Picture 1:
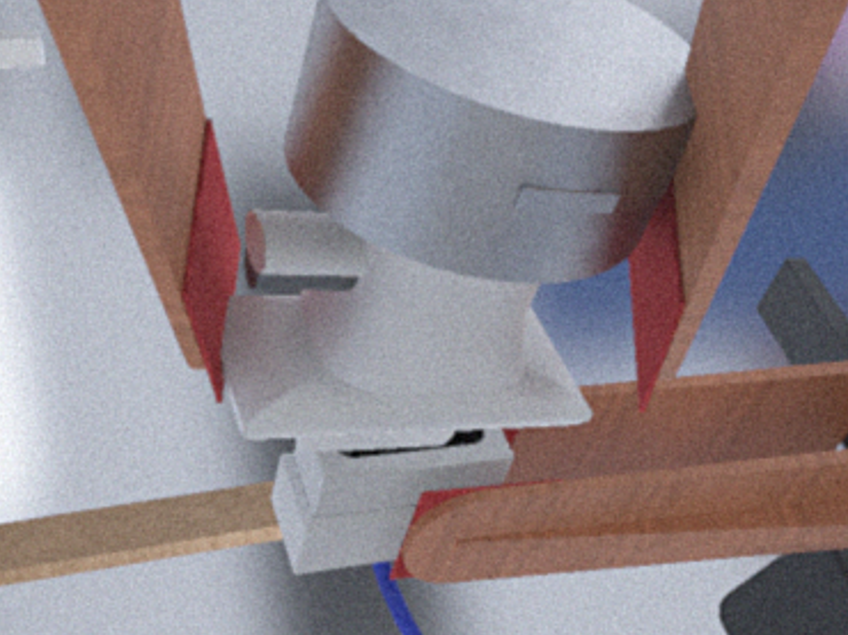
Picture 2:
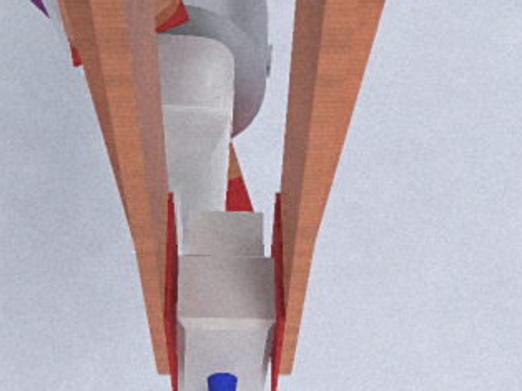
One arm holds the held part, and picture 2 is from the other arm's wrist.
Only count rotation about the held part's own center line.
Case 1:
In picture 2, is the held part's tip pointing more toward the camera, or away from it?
Toward
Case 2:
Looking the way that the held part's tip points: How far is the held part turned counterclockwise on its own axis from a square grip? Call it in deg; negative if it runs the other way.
21
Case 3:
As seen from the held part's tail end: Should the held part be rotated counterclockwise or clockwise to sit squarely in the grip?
Clockwise
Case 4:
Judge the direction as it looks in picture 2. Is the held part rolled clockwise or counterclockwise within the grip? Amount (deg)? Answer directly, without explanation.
Clockwise, 21°
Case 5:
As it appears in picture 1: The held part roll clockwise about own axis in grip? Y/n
No
